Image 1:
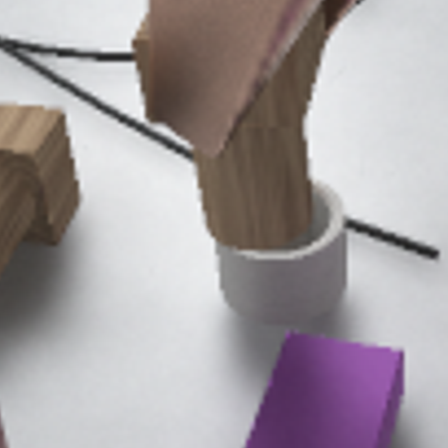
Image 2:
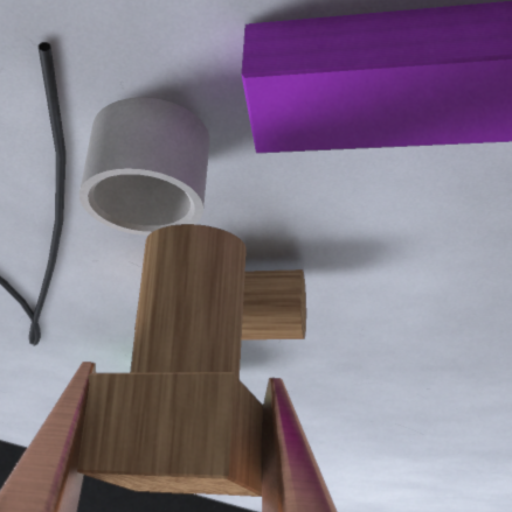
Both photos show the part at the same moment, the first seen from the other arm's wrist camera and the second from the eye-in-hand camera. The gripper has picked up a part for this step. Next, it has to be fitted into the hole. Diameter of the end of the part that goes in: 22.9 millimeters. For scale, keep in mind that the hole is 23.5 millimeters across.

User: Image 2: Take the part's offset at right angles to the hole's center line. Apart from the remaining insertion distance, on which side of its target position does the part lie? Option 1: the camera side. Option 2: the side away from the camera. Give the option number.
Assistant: 1
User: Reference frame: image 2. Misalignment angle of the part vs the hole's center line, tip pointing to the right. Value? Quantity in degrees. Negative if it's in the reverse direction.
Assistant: -1
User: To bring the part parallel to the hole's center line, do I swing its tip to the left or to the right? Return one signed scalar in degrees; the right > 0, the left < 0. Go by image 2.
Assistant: 1
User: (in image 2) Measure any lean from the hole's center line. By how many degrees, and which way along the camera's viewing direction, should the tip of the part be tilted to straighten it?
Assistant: 3° away from the camera
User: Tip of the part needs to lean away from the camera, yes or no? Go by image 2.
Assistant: Yes
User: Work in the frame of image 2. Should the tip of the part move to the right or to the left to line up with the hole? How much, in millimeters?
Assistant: 13.7 mm left
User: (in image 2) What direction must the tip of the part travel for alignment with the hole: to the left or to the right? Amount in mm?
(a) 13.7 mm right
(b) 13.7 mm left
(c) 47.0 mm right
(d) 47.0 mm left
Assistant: b
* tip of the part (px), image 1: (259, 214)
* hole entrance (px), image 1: (278, 214)
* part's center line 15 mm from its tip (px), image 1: (250, 157)
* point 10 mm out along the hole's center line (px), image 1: (276, 179)
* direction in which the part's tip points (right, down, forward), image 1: [0.04, 0.75, 0.66]
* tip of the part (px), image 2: (195, 247)
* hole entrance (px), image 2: (141, 205)
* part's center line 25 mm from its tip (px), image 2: (186, 353)
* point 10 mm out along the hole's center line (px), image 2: (136, 241)
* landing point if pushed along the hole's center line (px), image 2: (200, 201)
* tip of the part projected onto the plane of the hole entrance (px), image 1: (263, 257)
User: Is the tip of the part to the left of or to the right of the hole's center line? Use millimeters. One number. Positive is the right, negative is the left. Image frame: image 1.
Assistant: -4.2
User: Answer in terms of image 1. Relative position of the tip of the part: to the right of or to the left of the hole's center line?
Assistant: left
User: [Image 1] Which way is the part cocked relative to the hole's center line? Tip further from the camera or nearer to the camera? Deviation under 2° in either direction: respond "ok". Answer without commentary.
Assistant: ok
